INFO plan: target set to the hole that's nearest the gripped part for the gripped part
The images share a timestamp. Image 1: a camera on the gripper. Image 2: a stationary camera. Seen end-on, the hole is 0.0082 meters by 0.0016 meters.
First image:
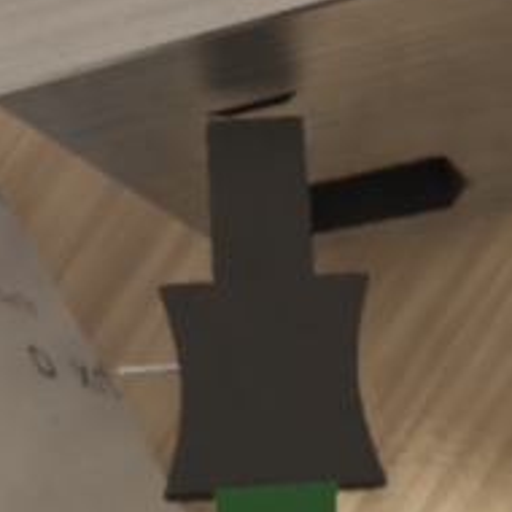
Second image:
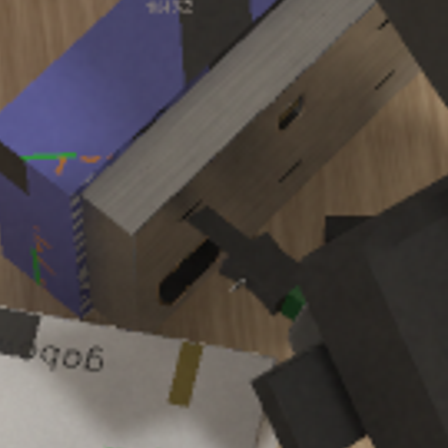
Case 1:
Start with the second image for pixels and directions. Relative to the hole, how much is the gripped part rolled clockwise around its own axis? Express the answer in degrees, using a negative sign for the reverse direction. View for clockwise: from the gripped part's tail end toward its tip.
+23
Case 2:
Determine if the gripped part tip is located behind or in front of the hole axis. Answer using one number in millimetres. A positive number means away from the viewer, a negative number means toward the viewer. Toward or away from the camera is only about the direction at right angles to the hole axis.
0
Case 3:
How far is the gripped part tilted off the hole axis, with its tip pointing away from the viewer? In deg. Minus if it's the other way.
0
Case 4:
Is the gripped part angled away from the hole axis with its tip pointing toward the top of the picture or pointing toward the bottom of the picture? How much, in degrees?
0 degrees
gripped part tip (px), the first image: (254, 121)
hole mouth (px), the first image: (254, 106)
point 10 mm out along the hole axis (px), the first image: (261, 219)
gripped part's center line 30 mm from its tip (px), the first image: (276, 494)
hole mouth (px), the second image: (190, 211)
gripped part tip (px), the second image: (195, 214)
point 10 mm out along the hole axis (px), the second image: (224, 237)
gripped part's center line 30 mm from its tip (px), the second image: (297, 295)
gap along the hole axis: 1 mm
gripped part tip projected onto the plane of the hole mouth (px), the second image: (190, 210)
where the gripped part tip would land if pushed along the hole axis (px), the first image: (253, 106)
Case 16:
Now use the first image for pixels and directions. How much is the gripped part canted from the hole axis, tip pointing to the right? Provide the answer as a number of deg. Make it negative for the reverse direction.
0
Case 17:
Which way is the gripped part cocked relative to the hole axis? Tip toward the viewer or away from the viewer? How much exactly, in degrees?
0 degrees
